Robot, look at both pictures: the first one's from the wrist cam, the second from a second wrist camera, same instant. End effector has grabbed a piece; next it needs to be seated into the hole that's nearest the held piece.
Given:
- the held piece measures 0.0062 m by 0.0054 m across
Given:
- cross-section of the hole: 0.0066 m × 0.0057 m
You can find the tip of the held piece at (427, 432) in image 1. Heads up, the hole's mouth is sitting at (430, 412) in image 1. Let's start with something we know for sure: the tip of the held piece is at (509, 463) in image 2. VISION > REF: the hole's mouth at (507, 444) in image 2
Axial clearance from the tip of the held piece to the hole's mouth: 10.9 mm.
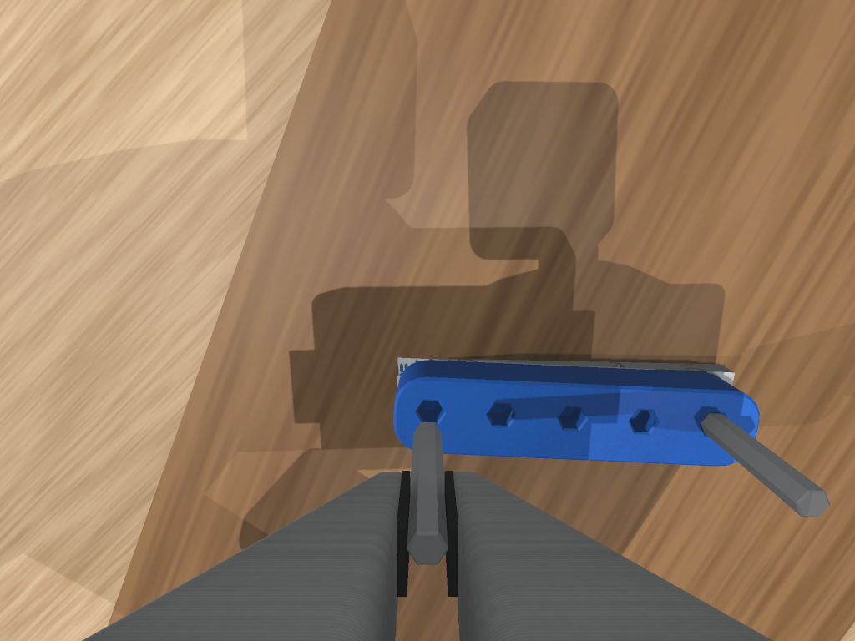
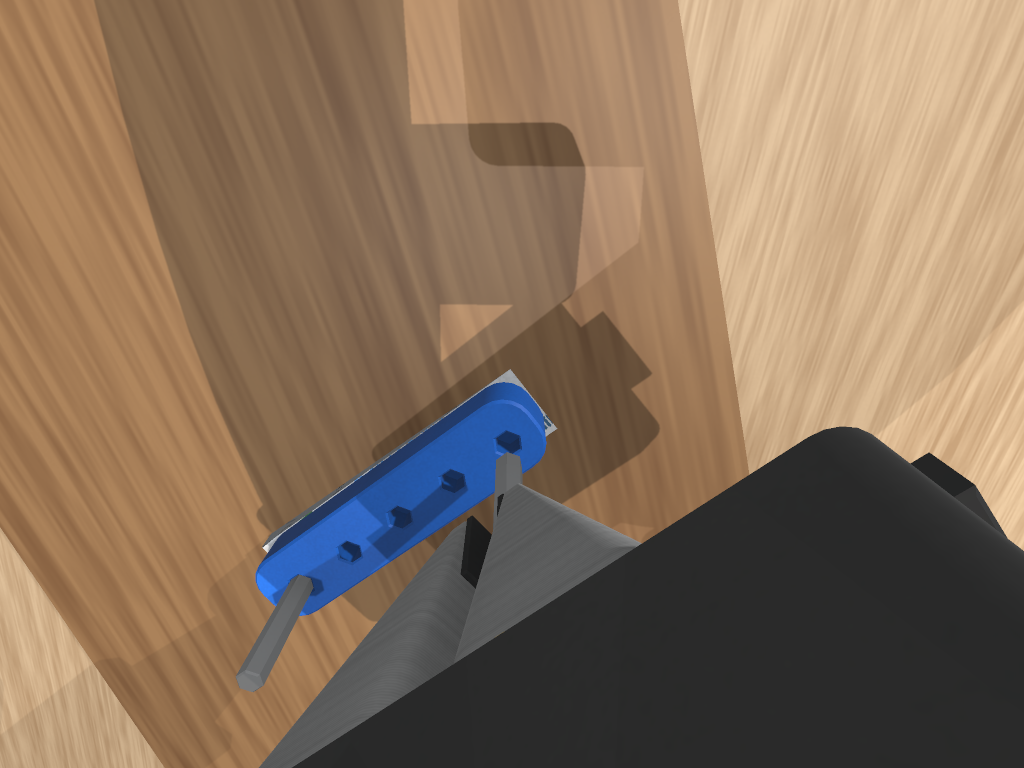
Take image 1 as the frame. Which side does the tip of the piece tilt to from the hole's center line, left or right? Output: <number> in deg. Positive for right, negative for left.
-1
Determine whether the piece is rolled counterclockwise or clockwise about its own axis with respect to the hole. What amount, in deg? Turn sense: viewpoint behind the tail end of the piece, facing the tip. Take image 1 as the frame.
Counterclockwise, 2 degrees
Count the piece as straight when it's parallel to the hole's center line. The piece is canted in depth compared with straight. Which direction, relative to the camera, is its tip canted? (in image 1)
Away from the camera
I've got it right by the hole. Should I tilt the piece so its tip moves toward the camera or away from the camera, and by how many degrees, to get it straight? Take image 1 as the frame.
Tip toward the camera, 2°
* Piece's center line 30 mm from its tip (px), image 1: (427, 511)
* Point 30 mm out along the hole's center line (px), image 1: (429, 481)
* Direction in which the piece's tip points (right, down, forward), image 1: [0.00, -0.20, 0.98]
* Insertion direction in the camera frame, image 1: [0.02, -0.24, 0.97]
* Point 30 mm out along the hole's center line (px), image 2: (505, 509)
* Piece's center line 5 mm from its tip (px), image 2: (509, 474)
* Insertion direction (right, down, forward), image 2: [0.01, -0.32, 0.95]
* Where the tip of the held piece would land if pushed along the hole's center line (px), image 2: (509, 443)
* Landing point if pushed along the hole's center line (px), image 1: (428, 412)
